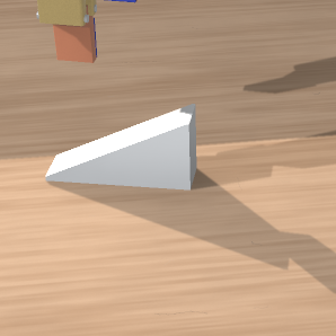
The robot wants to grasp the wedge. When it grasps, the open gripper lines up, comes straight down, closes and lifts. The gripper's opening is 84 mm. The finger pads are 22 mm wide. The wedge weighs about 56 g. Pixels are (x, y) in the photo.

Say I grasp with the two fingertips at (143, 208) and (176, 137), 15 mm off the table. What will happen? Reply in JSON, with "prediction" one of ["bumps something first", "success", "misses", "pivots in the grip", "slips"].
{"prediction": "success"}
